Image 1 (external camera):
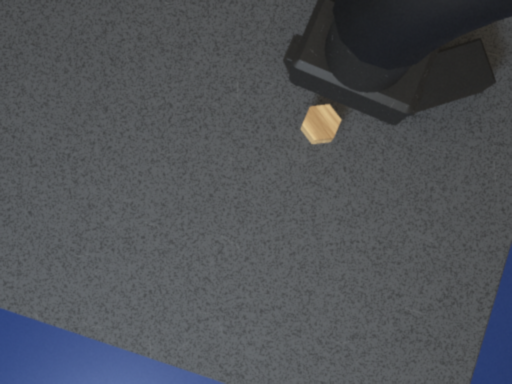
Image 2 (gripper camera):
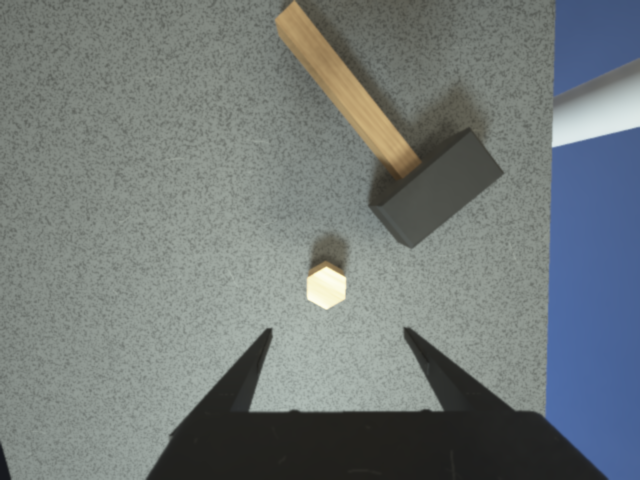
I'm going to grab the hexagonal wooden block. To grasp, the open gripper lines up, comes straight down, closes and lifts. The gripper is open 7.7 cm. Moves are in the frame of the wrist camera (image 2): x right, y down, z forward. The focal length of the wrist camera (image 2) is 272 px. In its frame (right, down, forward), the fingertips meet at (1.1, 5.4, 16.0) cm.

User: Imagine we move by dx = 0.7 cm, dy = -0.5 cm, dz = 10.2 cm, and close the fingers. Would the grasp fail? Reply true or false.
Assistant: false
